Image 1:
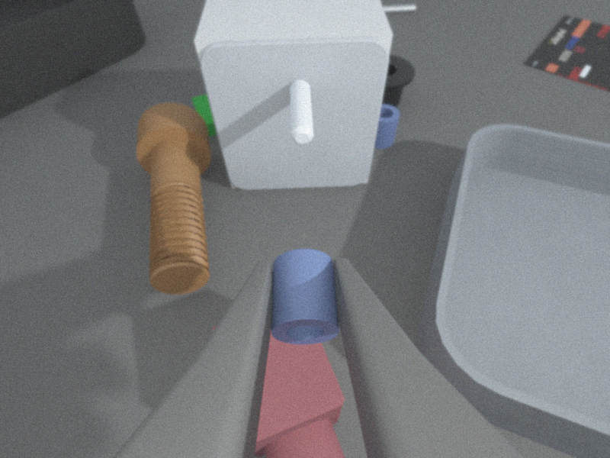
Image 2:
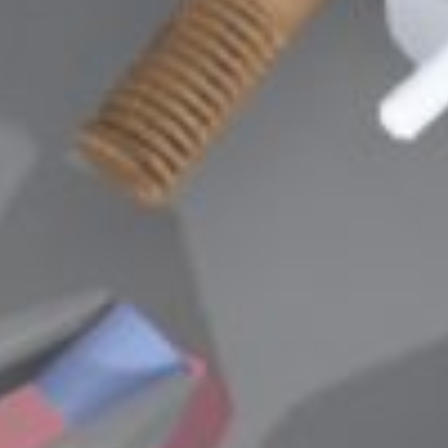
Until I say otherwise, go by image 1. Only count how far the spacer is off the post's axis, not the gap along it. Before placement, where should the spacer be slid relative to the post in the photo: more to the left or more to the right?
It should be slid more to the right.
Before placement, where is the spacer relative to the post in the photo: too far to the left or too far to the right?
It's too far to the left.
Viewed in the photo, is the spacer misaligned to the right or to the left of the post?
Left
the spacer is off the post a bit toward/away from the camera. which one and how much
away, 1 mm
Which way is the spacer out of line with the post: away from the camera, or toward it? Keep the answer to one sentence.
It is out of line away from the camera.
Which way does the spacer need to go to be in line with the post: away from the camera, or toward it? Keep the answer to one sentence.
It needs to go toward the camera.
